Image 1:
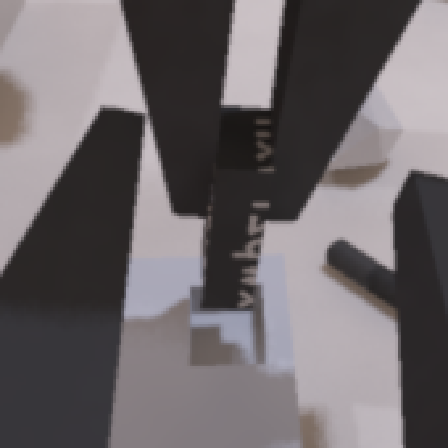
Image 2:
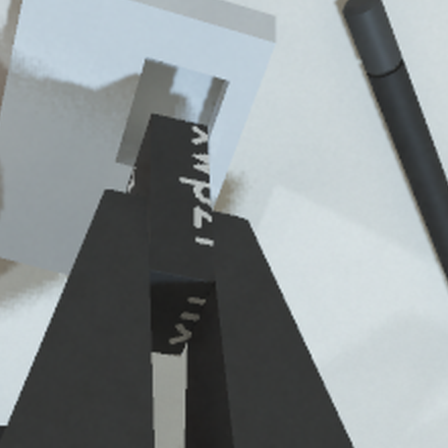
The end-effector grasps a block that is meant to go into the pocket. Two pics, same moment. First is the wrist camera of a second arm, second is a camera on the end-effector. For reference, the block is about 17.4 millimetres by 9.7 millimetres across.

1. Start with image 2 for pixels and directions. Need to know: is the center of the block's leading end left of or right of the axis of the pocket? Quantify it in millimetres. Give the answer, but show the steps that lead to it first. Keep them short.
Leading end at (165, 157), pocket at (170, 122)
Gap along the axis ≈ 12.3 mm
Pushed straight in, it lands at (171, 120)
Its miss has a component of 0.4 px right
Scale that way ≈ 5.48 px/mm
Offset = 0.4 / 5.48 = 0.1 mm
Final answer: 0.1 mm right
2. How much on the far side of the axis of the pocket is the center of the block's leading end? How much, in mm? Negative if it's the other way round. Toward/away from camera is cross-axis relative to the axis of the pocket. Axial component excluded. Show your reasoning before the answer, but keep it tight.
Image 2: leading end at (165, 157), pocket at (170, 122)
Image 1: leading end at (225, 277), pocket at (227, 323)
Let g be the gap along the axis, d the offset away from image 2's camera, and s the offset to the right in image 2
s ≈ 0.1 mm
In image 2 it looks 6.0 mm out along the axis: 0.52 g + 0.85 d = 6.0
In image 1 it looks 9.0 mm out along the axis: 0.71 g - 0.7 d + 0.1 s = 9.0
Solving: g = 12.2 mm, d = -0.4 mm
Final answer: -0.4
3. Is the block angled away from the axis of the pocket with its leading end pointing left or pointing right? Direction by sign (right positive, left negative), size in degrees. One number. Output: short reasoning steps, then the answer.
Leading end at (165, 157)
30 mm back along its center line: (165, 283)
If it were straight, that would be at (148, 266)
The difference has a component of 18.9 px right
At about 6.63 px/mm, that's 18.9 / 6.63 = 2.9 mm
Its tail end leans asin(2.9 / 30) = 6° that way, so its leading end points left
Final answer: -6
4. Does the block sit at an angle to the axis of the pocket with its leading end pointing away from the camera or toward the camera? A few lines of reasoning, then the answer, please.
If it were straight, the block would be seen about 33° from end-on
It's seen about 39° from end-on
Its tail end leans 39 - 33 = 6° away from the camera, so its leading end points toward the camera
Final answer: toward
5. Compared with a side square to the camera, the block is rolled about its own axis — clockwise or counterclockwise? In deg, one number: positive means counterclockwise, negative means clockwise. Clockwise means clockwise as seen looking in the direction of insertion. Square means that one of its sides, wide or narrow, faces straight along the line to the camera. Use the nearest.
-16
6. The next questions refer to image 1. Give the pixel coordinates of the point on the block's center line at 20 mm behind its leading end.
(235, 204)
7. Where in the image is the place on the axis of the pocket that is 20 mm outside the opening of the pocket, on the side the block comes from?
(224, 249)
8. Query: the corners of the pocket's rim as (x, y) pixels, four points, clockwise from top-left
(189, 285), (261, 283), (267, 363), (188, 366)
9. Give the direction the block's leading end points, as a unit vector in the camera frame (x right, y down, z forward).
[-0.13, 0.74, 0.66]
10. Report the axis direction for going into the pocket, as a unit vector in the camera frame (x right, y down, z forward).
[-0.02, 0.79, 0.61]
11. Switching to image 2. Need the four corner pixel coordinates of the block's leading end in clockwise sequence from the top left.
(151, 112), (207, 125), (178, 199), (126, 188)
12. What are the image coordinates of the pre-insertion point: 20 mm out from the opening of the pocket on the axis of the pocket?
(161, 184)
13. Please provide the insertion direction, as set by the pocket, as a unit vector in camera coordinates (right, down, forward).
[0.07, -0.61, 0.79]
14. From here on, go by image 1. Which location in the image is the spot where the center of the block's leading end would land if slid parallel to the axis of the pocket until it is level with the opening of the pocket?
(226, 321)
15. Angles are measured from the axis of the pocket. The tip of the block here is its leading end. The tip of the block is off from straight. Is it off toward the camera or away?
away
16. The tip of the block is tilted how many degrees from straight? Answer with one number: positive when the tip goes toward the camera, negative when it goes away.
-5°
